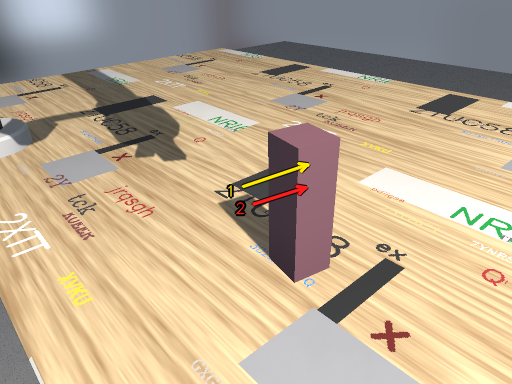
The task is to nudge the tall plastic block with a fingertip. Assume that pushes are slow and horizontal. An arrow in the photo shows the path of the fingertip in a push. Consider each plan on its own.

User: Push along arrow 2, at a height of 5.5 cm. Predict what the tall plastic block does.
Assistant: It starts to tip over.

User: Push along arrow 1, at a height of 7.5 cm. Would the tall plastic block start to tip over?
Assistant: Yes
